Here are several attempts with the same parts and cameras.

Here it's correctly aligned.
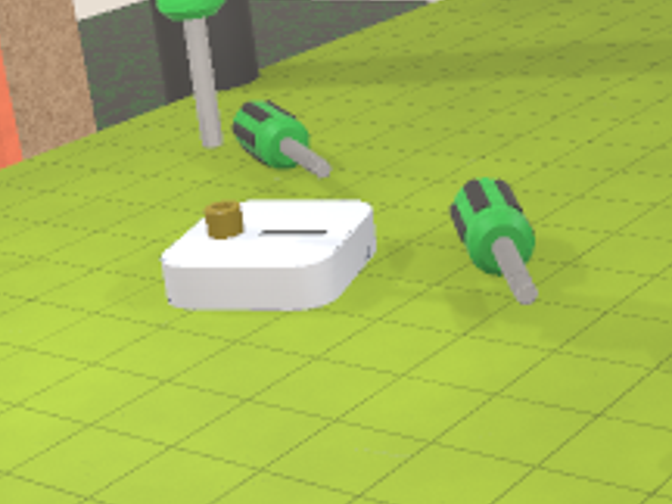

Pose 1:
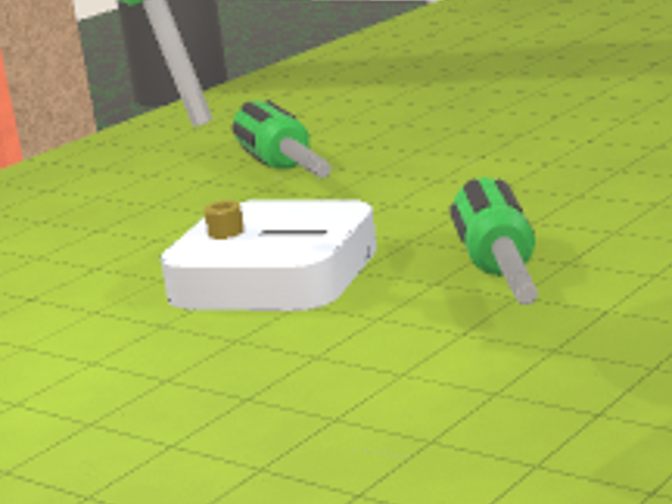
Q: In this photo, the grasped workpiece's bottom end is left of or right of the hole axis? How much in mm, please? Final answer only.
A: Left, 2.0 mm

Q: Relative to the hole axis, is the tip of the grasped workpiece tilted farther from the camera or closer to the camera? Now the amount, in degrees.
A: Closer, 6 deg

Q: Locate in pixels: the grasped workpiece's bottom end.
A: [203, 123]

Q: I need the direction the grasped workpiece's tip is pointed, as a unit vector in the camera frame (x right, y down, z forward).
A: [0.35, 0.89, 0.31]

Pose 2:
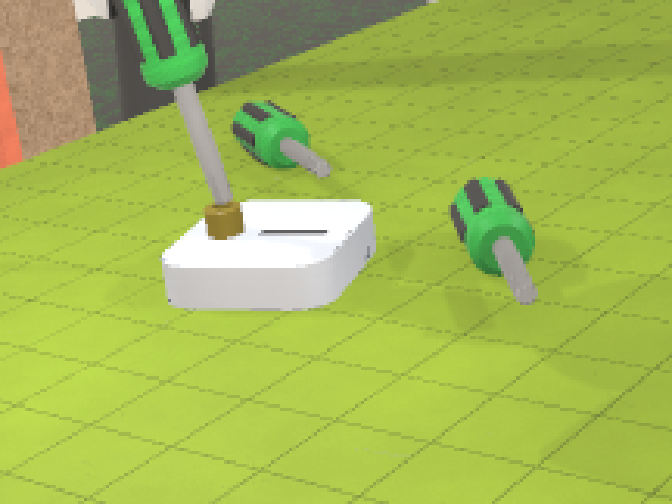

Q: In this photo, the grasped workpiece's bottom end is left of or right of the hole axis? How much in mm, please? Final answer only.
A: Right, 1.2 mm

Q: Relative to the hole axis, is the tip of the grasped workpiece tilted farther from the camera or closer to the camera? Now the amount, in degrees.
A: 0 deg

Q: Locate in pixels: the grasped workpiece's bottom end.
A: [225, 201]

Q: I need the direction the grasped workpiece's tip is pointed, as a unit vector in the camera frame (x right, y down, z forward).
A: [0.30, 0.86, 0.41]

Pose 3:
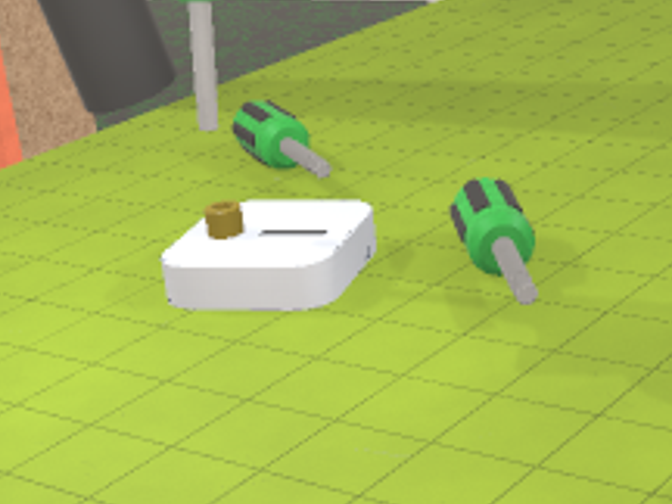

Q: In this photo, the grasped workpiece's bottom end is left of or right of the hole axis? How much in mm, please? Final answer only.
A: Left, 0.5 mm

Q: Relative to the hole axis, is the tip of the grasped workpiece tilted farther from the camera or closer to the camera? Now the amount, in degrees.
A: Farther, 2 deg

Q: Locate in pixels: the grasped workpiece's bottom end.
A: [208, 128]

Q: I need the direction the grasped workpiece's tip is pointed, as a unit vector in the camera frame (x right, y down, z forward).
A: [0.03, 0.90, 0.43]

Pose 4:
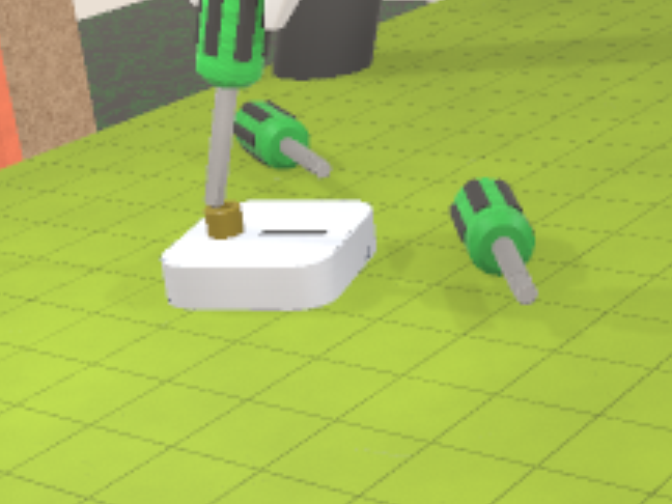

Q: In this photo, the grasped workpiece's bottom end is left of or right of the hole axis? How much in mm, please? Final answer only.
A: Left, 2.4 mm

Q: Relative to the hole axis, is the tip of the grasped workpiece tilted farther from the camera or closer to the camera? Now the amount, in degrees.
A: Farther, 7 deg

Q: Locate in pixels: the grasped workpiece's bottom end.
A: [214, 203]

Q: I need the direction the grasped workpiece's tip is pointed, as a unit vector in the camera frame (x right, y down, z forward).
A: [-0.14, 0.87, 0.48]
